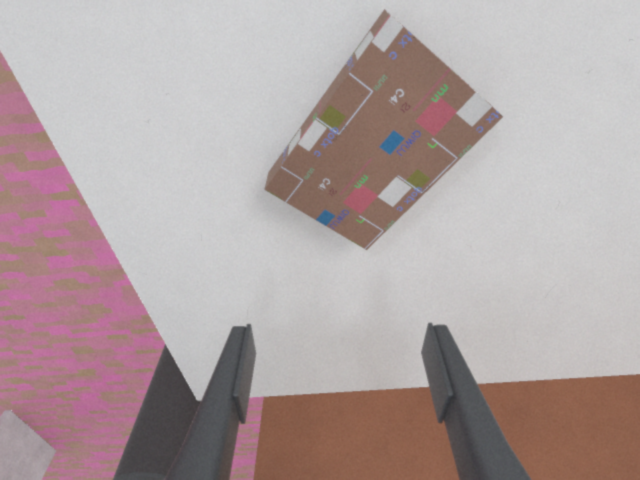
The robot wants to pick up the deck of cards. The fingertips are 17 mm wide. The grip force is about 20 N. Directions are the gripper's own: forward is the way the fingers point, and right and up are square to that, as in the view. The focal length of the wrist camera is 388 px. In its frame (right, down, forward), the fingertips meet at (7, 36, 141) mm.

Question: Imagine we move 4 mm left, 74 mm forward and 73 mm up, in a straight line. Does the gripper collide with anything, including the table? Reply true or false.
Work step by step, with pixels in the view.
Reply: Path of the gripper's tip: (338, 338) to (324, 72)
Height above the table: 105 mm to 31 mm
Nothing is in the way.
Answer: false
